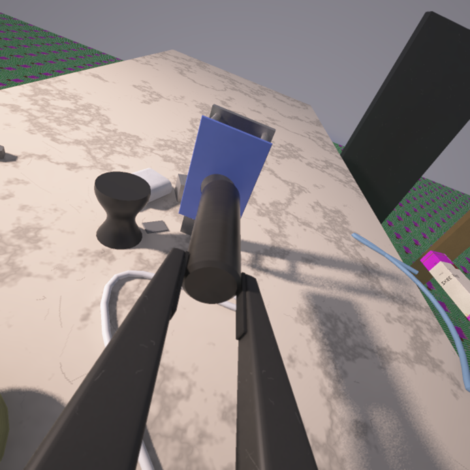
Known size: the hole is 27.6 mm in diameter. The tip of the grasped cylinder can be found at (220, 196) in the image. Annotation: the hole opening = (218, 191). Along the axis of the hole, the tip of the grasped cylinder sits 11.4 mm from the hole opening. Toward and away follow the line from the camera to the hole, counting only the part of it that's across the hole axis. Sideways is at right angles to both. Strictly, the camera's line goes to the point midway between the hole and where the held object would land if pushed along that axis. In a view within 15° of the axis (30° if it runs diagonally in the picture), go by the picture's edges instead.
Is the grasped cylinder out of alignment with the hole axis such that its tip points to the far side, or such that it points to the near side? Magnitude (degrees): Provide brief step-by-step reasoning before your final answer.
If it were straight, the grasped cylinder would be seen about 31° from end-on
It's seen about 27° from end-on
Its rear end leans 31 - 27 = 4° to the near side, so its tip points to the far side
So: Far side, 4°
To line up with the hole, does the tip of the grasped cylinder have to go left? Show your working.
Tip at (220, 196), hole at (218, 191)
Gap along the axis ≈ 11.4 mm
Pushed straight in, it lands at (224, 189)
Its miss has a component of 4.4 px right
Scale that way ≈ 1.35 px/mm
Offset = 4.4 / 1.35 = 3.3 mm
So: Yes
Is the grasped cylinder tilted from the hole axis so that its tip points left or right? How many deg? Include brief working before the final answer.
Tip at (220, 196)
50 mm back along its center line: (216, 237)
If it were straight, that would be at (202, 238)
The difference has a component of 12.5 px right
At about 1.8 px/mm, that's 12.5 / 1.8 = 6.9 mm
Its rear end leans asin(6.9 / 50) = 8° that way, so its tip points left
So: Left, 8°
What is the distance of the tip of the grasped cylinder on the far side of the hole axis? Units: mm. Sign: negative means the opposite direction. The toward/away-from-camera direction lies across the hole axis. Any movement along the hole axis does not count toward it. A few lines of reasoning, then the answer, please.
Tip at (220, 196), hole at (218, 191)
Gap along the axis ≈ 11.4 mm
Pushed straight in, it lands at (224, 189)
Its miss has a component of 4.2 px to the near side
Scale that way ≈ 1.18 px/mm
Offset = 4.2 / 1.18 = 3.6 mm
So: -3.6
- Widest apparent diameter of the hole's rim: 37 px
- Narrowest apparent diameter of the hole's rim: 32 px
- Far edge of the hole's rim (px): (211, 205)
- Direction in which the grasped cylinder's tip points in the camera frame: [0.00, -0.58, 0.82]
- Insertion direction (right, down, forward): [0.16, -0.58, 0.80]
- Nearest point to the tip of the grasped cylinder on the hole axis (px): (214, 198)
